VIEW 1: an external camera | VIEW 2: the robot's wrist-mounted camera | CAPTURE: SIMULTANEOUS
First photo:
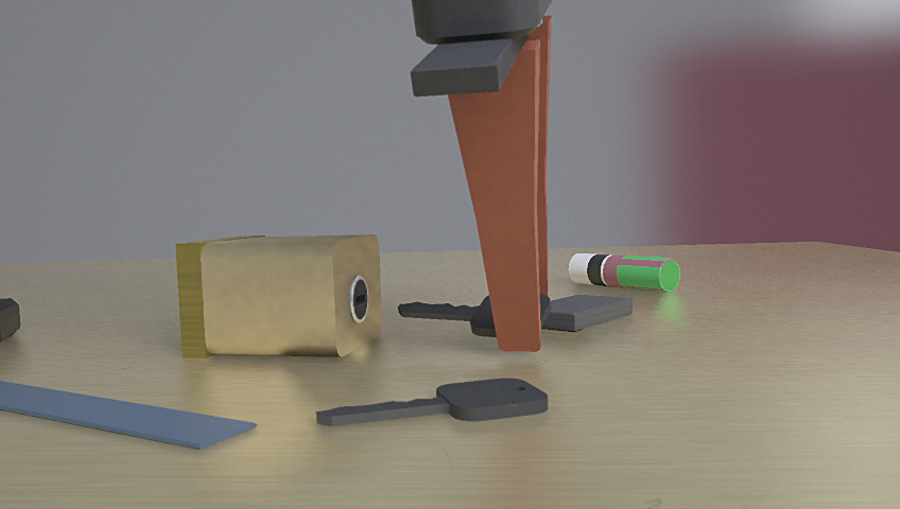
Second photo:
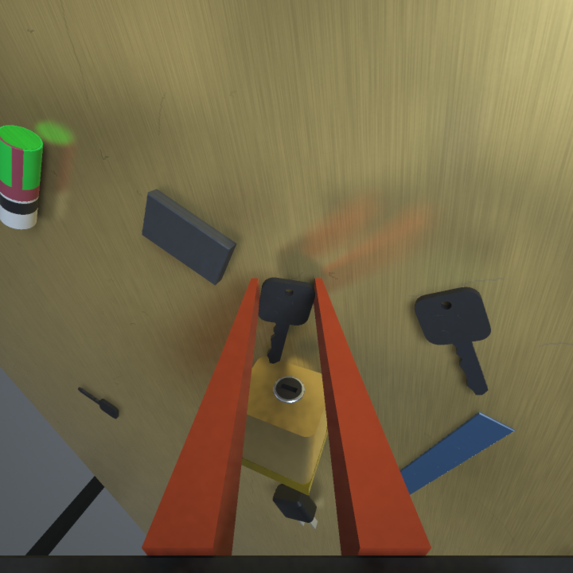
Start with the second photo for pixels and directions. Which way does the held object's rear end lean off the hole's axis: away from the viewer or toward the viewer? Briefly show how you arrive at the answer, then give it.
If it were straight, the held object would be seen about 42° from end-on
It's seen about 39° from end-on
Its rear end leans 42 - 39 = 3° toward the viewer, so its tip points away from the viewer
So: toward
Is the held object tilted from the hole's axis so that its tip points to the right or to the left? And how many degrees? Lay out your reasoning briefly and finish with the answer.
Tip at [271, 361]
50 mm back along its center line: [288, 292]
If it were straight, that would be at [268, 287]
The difference has a component of 19.4 px to the right
At about 2.16 px/mm, that's 19.4 / 2.16 = 9.0 mm
Its rear end leans asin(9.0 / 50) = 10° that way, so its tip points to the left
So: 10 degrees left
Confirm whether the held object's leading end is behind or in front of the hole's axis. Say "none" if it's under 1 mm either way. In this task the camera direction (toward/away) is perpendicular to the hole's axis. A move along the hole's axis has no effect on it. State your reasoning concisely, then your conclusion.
The second photo: tip at [271, 361], hole at [288, 388]
The first photo: tip at [399, 308], hole at [360, 299]
Let g be the gap along the axis, d the offset away from the second photo's camera, and s the offset to the right in the second photo
s ≈ -9.4 mm
In the second photo it looks 13.9 mm out along the axis: 0.61 g + 0.79 d + 0.03 s = 13.9
In the first photo it looks 14.5 mm out along the axis: 0.94 g + 0.19 d - 0.3 s = 14.5
Solving: g = 10.4 mm, d = 9.9 mm
So: behind
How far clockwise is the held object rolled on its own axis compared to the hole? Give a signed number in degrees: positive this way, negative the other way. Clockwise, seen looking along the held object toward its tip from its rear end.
-23
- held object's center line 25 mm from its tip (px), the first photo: [460, 311]
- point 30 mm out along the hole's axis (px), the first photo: [441, 299]
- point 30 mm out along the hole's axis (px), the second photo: [289, 349]
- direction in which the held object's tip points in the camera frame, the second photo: [-0.18, 0.78, 0.60]
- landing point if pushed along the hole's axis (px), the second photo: [272, 374]
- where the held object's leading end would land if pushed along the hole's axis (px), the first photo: [372, 308]
